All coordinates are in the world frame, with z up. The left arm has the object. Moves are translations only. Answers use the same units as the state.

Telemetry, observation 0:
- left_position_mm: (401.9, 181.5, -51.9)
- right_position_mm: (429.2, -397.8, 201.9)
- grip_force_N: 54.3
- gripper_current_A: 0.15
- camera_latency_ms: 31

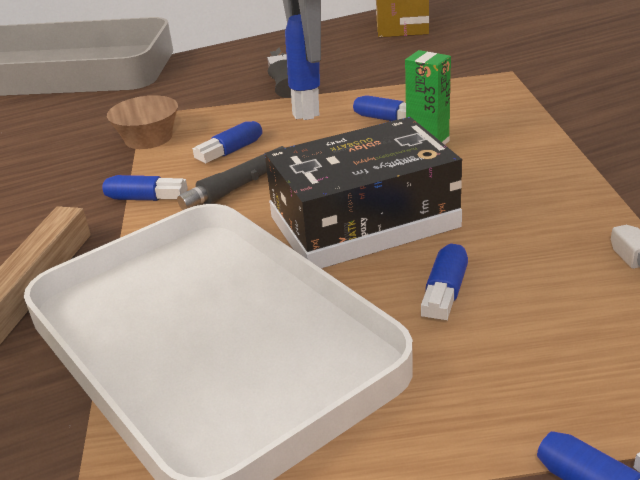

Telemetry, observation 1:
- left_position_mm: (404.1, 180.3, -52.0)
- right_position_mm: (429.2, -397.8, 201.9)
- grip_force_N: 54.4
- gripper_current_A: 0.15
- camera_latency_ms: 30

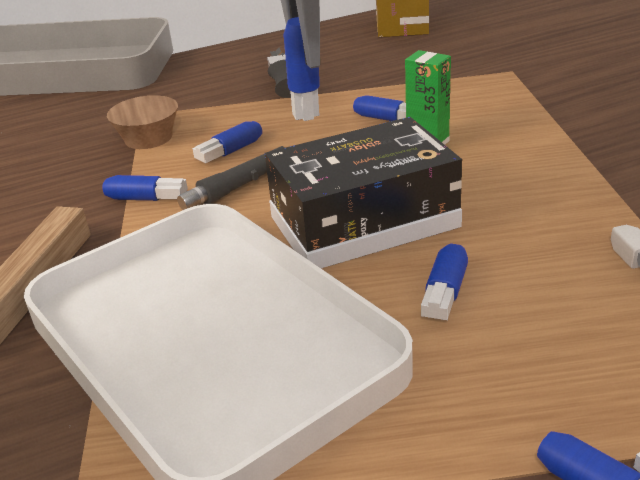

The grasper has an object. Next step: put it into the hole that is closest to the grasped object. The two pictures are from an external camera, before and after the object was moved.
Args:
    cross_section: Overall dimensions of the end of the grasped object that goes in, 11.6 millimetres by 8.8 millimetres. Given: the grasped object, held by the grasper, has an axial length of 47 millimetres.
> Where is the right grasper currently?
(429.2, -397.8, 201.9)
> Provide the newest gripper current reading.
0.15 A
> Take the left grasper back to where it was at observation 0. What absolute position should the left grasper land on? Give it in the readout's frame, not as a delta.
(401.9, 181.5, -51.9)
